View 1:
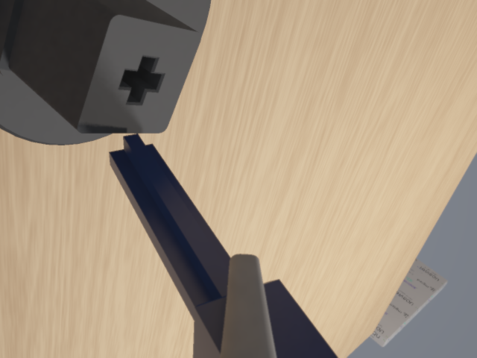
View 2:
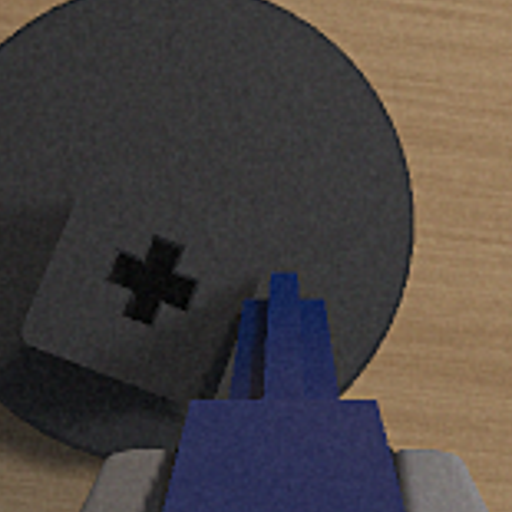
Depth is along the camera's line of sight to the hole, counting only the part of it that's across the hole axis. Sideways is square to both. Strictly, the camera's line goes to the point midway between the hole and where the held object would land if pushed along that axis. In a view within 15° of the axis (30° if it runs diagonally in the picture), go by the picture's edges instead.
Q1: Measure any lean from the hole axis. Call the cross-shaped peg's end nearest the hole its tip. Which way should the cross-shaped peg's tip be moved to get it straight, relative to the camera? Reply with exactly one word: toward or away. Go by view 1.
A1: toward
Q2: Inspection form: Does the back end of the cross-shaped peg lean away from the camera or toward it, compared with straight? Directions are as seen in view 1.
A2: The back end leans 16.5° toward the camera.
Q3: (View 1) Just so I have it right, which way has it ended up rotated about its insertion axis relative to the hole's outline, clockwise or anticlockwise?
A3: Anticlockwise
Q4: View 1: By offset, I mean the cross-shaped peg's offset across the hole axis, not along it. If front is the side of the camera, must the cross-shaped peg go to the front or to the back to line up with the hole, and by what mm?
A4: To the front, 9.5 mm.
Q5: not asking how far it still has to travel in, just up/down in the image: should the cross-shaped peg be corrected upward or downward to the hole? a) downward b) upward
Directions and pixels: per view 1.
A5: b
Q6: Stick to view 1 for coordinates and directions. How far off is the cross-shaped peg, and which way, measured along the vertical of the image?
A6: 13.5 mm toward the bottom
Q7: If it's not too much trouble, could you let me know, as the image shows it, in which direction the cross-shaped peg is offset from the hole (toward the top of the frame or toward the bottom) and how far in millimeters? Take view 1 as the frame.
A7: Toward the bottom of the frame, 13.5 mm
